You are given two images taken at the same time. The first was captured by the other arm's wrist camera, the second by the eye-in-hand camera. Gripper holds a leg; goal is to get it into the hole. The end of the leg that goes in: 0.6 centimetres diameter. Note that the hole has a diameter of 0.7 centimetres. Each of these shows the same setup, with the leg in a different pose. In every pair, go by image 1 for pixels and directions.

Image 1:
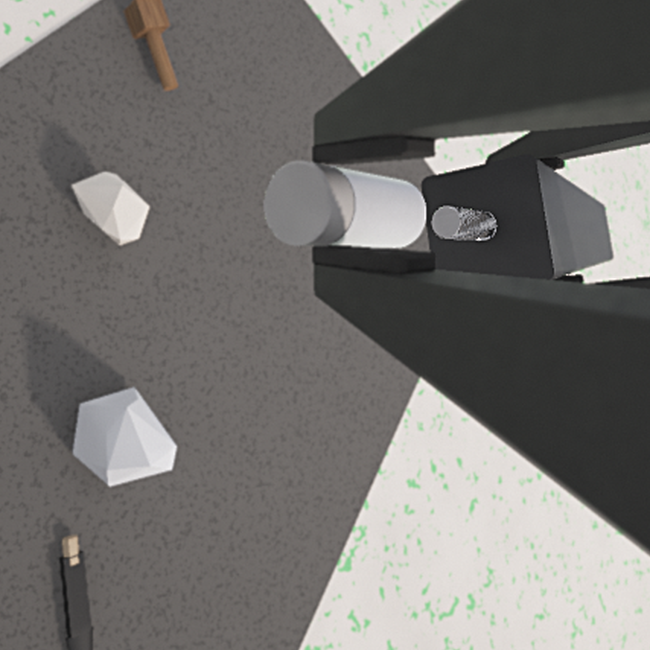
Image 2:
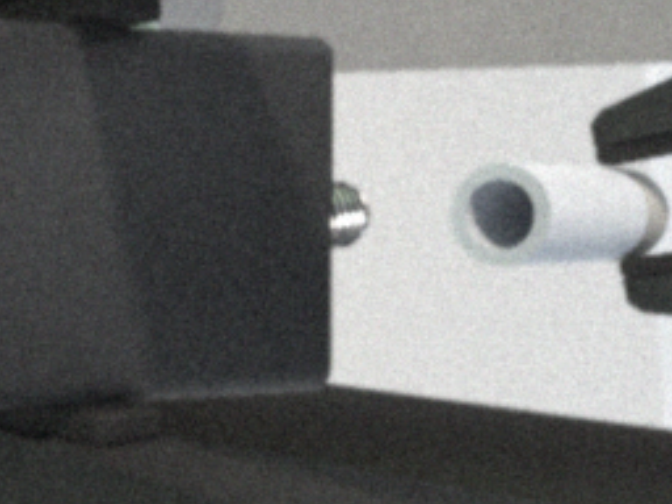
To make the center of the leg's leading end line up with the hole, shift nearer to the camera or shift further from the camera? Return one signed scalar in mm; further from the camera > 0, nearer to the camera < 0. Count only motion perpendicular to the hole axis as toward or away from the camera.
-1.8
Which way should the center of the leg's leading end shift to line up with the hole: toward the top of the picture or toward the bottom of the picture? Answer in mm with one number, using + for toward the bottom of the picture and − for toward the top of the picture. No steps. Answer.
-0.5
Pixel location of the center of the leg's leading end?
(445, 222)
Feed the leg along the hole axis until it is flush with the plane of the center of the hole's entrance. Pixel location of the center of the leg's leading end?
(384, 216)

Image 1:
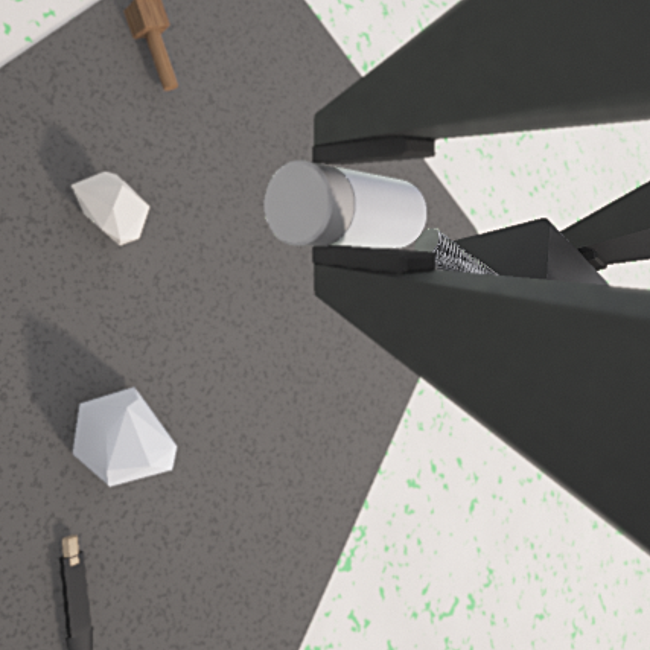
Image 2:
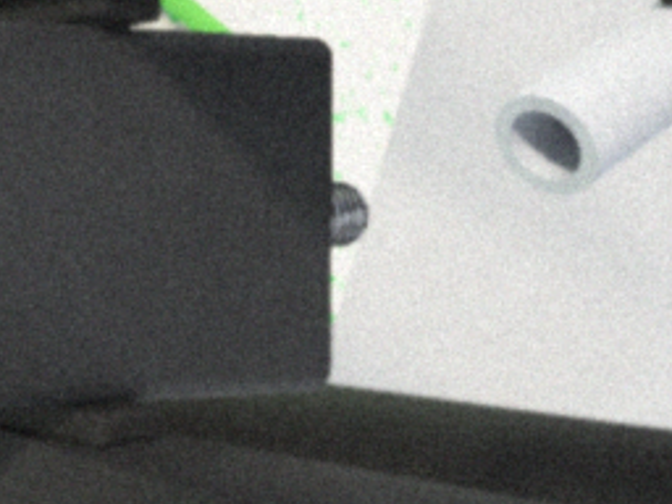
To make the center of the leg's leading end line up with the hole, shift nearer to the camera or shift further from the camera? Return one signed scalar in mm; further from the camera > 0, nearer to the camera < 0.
-3.8
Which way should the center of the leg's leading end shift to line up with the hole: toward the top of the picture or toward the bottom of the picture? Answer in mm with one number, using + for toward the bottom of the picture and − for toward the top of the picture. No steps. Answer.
-4.2
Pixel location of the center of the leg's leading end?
(426, 241)
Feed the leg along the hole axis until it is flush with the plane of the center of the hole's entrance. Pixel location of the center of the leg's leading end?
(371, 239)

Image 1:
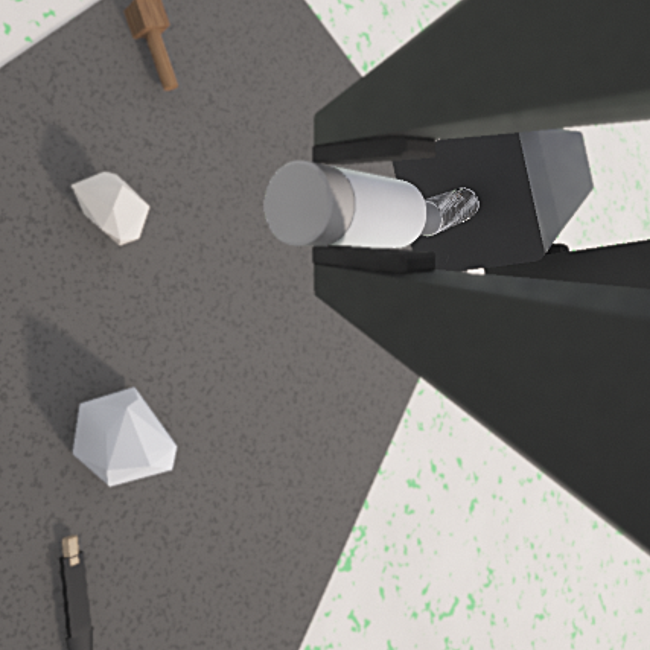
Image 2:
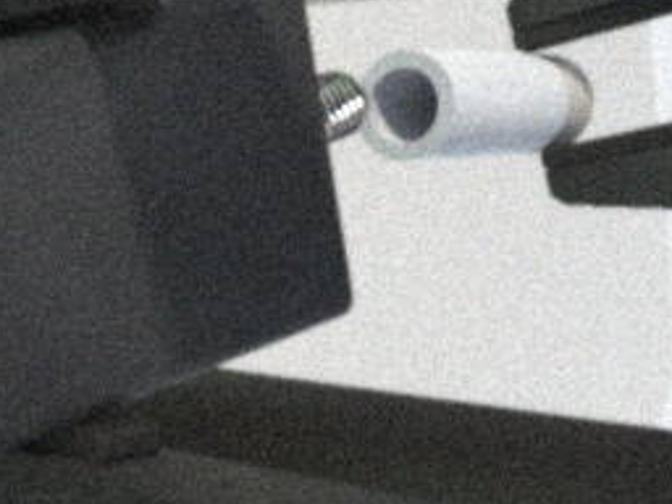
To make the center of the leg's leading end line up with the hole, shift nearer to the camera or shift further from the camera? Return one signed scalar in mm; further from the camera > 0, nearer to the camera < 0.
0.3
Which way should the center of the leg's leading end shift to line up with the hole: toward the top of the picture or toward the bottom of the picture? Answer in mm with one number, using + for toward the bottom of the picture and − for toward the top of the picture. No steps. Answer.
-0.3
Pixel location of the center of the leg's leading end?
(425, 218)
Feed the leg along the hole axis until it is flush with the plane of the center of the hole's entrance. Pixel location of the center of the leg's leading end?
(397, 215)

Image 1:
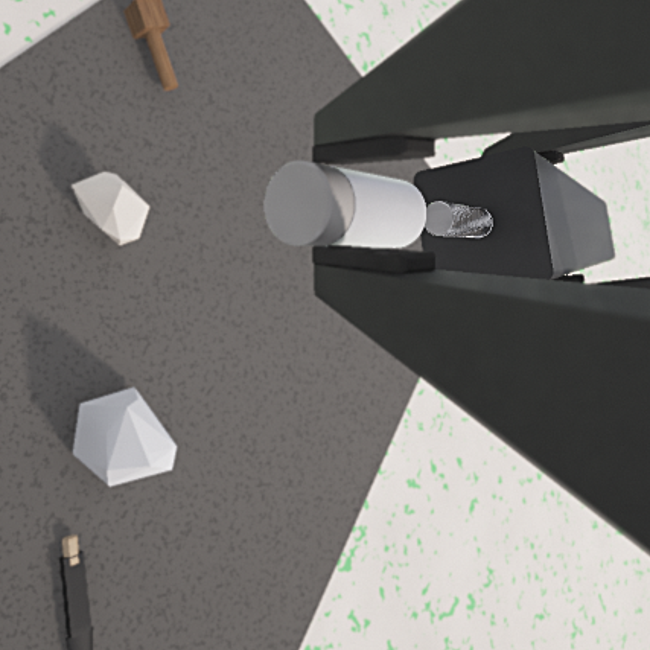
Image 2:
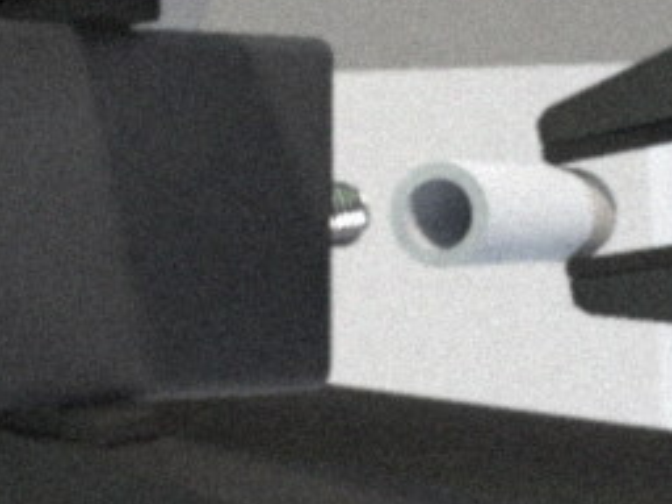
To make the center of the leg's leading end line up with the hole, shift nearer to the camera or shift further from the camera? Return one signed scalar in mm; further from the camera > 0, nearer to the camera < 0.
0.0
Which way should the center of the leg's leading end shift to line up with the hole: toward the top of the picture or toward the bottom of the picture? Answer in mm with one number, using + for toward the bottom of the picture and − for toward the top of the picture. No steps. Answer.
0.0
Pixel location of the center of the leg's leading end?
(437, 218)
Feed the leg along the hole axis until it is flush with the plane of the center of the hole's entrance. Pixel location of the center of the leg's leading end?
(395, 213)

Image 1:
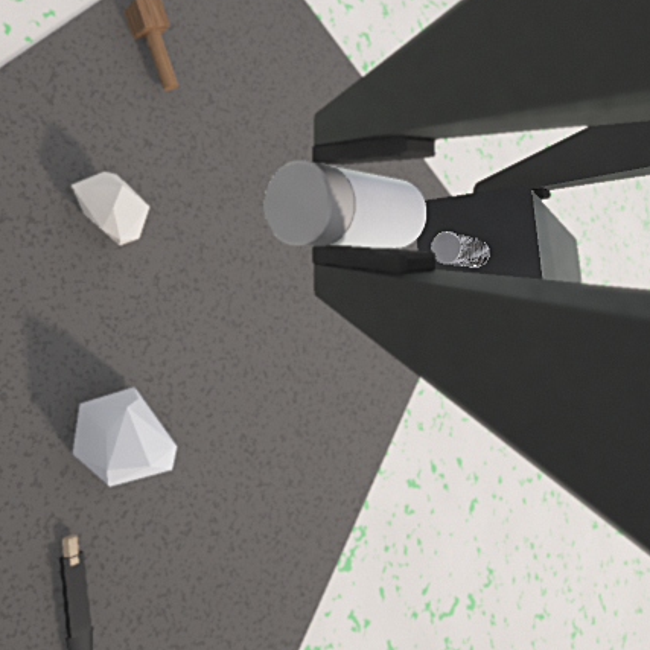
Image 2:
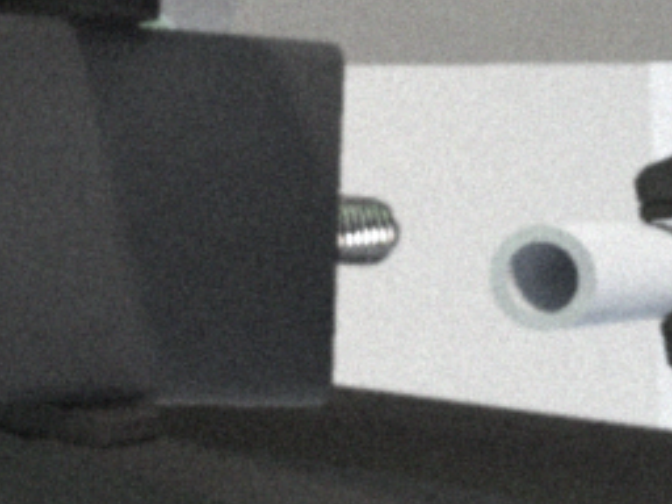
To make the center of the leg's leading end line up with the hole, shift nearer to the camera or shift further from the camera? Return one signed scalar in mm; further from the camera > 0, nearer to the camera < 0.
-1.7
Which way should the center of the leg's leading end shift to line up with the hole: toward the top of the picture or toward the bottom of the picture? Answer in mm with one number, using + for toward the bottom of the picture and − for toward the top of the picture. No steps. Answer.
-5.0
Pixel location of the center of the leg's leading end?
(445, 247)
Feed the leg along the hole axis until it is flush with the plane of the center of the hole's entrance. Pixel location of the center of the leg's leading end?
(383, 246)

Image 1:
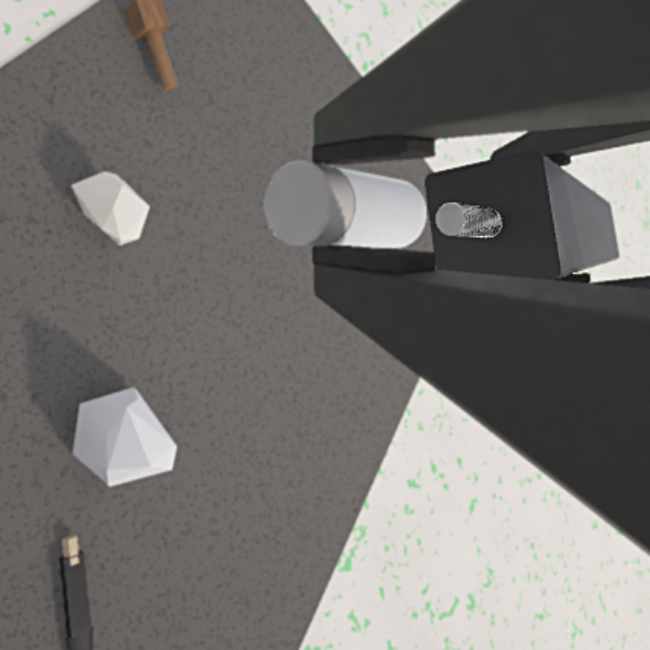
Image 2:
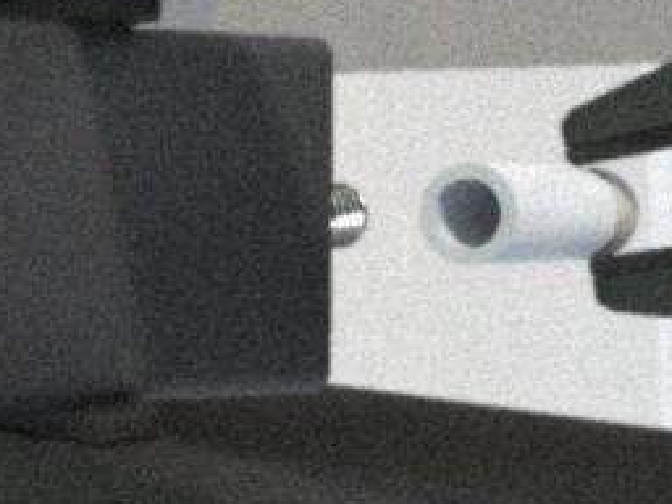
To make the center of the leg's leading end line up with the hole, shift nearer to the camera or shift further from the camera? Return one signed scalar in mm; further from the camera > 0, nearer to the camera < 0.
0.0
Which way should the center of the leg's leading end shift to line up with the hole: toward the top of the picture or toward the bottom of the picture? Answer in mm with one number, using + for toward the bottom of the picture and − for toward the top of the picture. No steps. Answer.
0.2
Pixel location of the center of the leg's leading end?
(450, 218)
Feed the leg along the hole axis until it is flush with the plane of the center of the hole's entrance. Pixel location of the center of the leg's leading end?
(395, 212)
